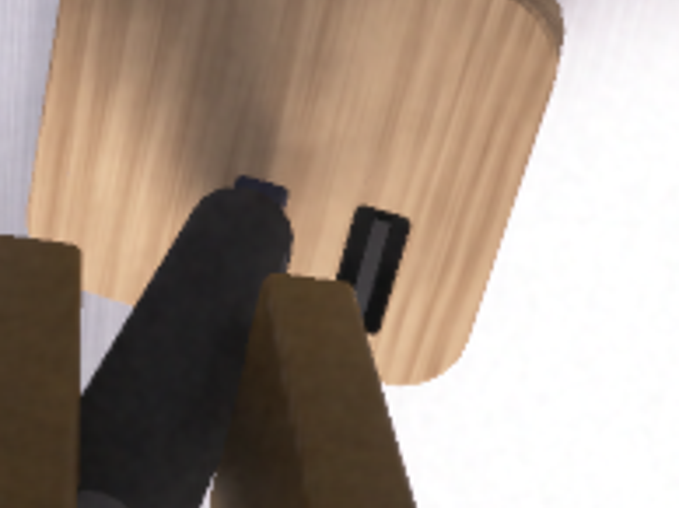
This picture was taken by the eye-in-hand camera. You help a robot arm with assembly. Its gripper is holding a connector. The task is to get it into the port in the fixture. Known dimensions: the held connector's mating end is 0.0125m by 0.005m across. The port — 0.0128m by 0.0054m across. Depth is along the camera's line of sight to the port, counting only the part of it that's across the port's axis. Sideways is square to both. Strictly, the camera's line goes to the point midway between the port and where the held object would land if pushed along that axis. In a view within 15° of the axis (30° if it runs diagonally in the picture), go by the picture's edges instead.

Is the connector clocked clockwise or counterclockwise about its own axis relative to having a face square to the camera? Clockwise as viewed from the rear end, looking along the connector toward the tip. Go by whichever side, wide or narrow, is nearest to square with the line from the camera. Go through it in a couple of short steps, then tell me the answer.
Across its tip, its midline runs from (223, 232) to (276, 247)
Square to the camera, that would run from (225, 228) to (274, 252)
So it's rolled about 12° counterclockwise
=> Counterclockwise
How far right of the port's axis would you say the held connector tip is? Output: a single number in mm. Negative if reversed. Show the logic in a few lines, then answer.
Tip at (249, 240), port at (367, 271)
Gap along the axis ≈ 4.8 mm
Pushed straight in, it lands at (261, 220)
Its miss has a component of 117.2 px left
Scale that way ≈ 10.69 px/mm
Offset = 117.2 / 10.69 = 11.0 mm
=> -11.0
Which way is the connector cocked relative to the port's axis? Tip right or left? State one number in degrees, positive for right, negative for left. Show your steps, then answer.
Tip at (249, 240)
30 mm back along its center line: (168, 404)
If it were straight, that would be at (154, 394)
The difference has a component of 16.0 px right
At about 13.37 px/mm, that's 16.0 / 13.37 = 1.2 mm
Its rear end leans asin(1.2 / 30) = 2° that way, so its tip points left
=> -2
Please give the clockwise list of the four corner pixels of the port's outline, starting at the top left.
(356, 202), (413, 219), (378, 338), (323, 321)
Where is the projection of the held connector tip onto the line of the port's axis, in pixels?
(358, 292)
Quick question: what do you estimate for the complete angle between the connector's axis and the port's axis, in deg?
2°
